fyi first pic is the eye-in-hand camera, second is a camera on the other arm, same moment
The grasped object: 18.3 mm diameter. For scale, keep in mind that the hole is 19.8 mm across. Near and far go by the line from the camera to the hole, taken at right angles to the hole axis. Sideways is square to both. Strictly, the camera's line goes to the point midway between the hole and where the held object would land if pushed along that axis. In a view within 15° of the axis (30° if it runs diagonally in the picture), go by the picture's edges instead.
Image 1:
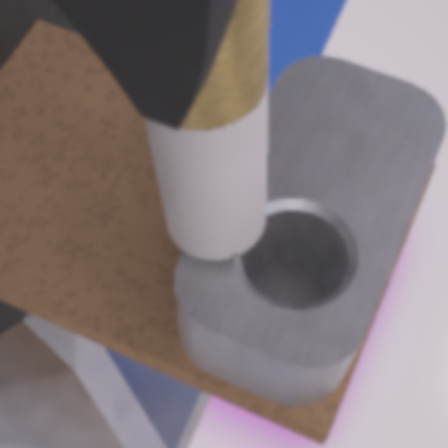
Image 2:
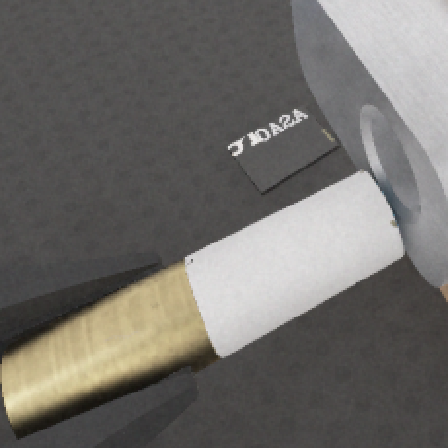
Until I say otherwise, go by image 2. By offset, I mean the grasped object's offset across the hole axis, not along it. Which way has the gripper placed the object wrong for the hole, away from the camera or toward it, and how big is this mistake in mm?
Away from the camera, 14 mm.
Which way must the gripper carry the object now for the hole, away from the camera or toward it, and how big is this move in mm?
Toward the camera, 14 mm.
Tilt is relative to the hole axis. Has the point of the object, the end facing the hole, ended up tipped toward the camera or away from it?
Toward the camera
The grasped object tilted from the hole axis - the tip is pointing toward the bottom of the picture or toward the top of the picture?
Up
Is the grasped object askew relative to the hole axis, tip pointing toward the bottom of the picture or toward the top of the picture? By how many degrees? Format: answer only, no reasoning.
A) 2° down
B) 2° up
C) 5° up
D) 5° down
B
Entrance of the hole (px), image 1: (295, 252)
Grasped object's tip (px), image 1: (216, 217)
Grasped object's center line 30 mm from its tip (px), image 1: (205, 108)
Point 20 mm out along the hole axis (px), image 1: (309, 192)
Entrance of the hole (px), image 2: (388, 163)
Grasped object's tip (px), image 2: (383, 212)
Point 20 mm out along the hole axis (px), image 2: (283, 210)
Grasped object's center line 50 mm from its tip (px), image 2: (122, 349)
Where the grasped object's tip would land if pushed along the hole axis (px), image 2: (386, 210)
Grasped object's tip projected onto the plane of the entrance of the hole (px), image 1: (216, 219)
